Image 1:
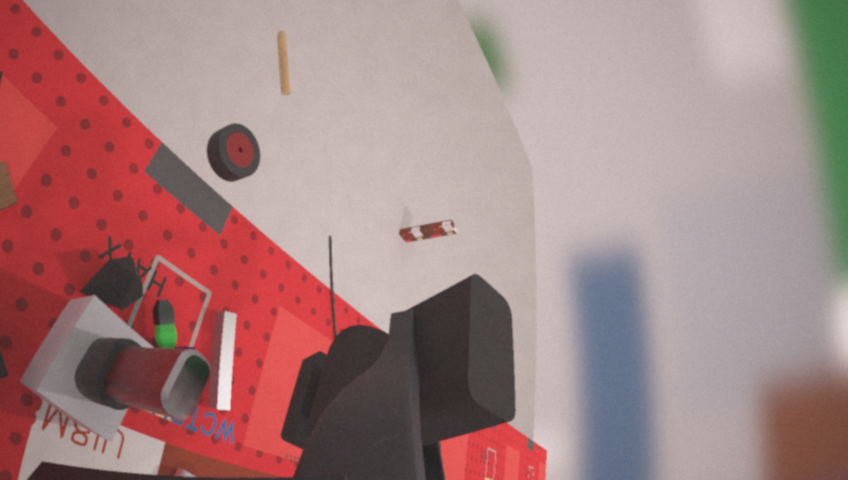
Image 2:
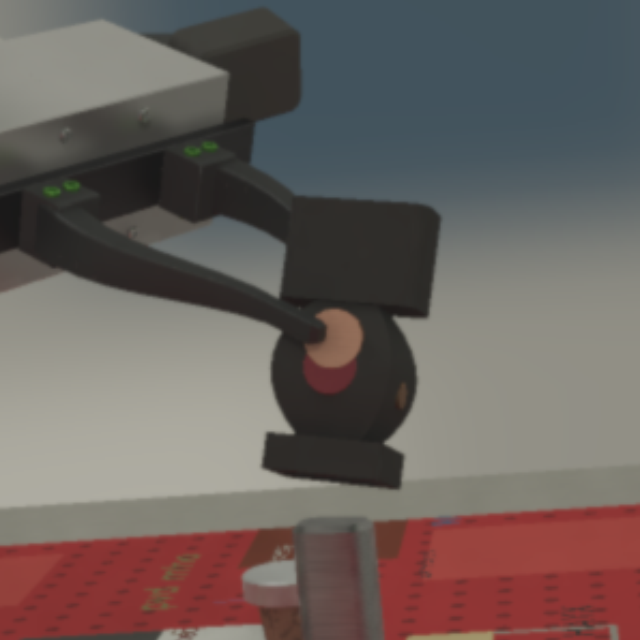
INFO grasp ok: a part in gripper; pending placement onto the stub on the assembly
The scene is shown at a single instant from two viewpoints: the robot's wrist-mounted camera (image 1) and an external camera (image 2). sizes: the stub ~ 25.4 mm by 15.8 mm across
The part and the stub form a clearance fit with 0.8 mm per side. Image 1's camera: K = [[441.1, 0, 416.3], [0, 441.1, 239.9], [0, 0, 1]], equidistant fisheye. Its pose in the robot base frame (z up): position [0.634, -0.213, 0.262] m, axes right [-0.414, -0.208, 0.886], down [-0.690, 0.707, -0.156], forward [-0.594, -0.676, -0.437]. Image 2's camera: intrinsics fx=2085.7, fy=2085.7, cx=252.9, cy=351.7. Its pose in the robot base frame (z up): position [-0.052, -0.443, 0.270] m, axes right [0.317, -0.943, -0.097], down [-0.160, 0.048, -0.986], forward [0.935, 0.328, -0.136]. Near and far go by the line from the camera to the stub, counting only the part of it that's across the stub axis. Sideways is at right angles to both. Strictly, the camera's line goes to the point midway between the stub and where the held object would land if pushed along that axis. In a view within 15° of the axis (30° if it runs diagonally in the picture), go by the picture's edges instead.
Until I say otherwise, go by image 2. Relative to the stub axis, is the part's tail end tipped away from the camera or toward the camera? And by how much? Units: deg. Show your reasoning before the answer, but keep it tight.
If it were straight, the part would be seen about 78° from end-on
It's seen about 94° from end-on
Its tail end leans 94 - 78 = 16° away from the camera, so its leading end points toward the camera
Final answer: 16° away
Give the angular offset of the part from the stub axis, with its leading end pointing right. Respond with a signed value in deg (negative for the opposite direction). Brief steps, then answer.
Leading end at (331, 479)
50 mm back along its center line: (353, 309)
If it were straight, that would be at (315, 307)
The difference has a component of 38.6 px right
At about 3.47 px/mm, that's 38.6 / 3.47 = 11.1 mm
Its tail end leans asin(11.1 / 50) = 13° that way, so its leading end points left
Final answer: -13
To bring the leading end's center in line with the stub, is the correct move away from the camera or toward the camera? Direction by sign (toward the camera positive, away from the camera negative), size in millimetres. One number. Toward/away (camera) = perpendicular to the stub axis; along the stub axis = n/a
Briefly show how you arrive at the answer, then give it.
Image 2: leading end at (331, 479), stub at (332, 520)
Image 1: leading end at (318, 410), stub at (190, 384)
Let g be the gap along the axis, d the offset away from image 2's camera, and s the offset to the right in image 2
s ≈ 0.9 mm
In image 2 it looks 11.9 mm out along the axis: 0.98 g + 0.22 d = 11.9
In image 1 it looks 49.4 mm out along the axis: 0.55 g - 0.83 d + 0.11 s = 49.4
Solving: g = 22.2 mm, d = -44.7 mm
Final answer: -44.7
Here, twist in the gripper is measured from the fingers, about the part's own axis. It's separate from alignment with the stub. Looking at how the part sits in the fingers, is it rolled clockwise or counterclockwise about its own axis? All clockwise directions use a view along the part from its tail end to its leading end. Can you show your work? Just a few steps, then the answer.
Across its leading end, its midline runs from (273, 472) to (390, 485)
Square in the fingers, that would run from (286, 476) to (378, 482)
So it's rolled about 25° counterclockwise
Final answer: Counterclockwise
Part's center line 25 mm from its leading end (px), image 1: (360, 396)
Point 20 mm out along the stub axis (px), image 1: (224, 389)
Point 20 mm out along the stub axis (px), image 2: (326, 457)
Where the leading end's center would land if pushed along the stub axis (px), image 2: (338, 554)
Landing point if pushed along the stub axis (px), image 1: (277, 406)
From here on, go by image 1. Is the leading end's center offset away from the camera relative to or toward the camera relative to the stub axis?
Away
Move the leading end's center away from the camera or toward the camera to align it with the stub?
Toward
